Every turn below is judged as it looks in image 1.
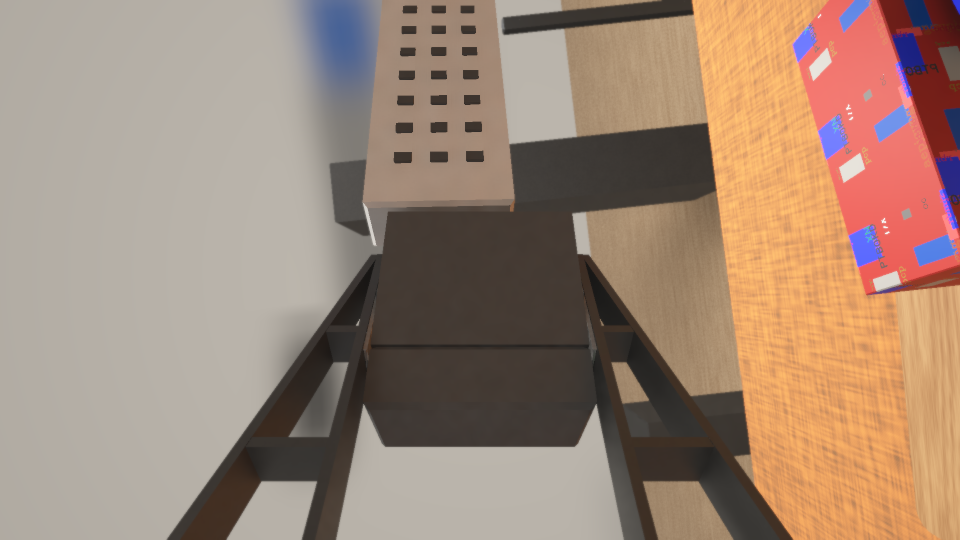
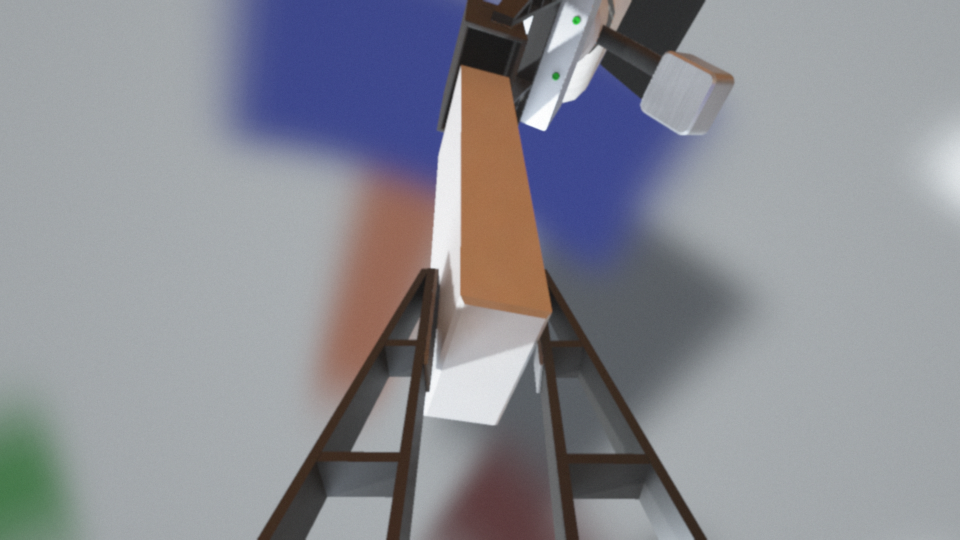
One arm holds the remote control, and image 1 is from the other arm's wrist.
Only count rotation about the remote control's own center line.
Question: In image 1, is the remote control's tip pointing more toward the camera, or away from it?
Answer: toward
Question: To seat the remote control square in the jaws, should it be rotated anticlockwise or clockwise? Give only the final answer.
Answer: clockwise
